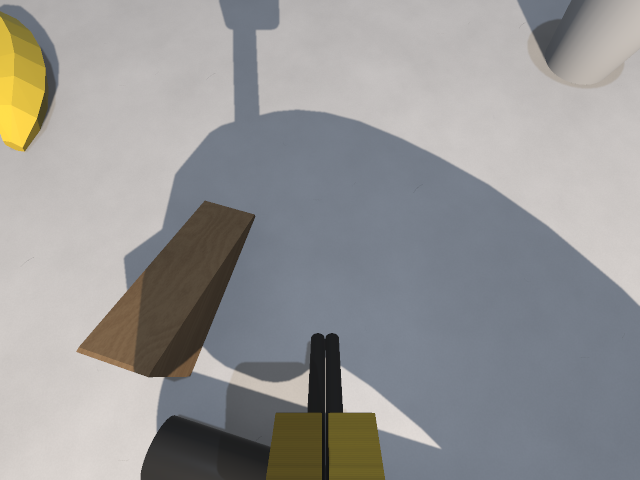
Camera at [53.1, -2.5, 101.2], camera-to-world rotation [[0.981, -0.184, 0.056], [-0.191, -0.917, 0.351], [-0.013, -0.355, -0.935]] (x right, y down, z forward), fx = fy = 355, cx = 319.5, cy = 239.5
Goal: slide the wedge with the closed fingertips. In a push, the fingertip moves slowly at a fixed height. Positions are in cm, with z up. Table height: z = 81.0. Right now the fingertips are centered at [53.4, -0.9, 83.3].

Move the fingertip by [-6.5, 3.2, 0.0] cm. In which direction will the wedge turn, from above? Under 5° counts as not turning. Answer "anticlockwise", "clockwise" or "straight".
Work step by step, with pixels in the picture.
The push goes from [325, 339] to [187, 300].
In the picture, it goes mostly left.
The center of mass is at [177, 299]. Projected to the push's height, it's at [172, 297].
The push's line passes through the center of mass.
Pushing left, through the center of mass, slides it with almost no turn.
Answer: straight

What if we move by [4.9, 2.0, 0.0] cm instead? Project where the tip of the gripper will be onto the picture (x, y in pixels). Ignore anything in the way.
[409, 280]

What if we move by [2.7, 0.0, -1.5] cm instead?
[374, 331]
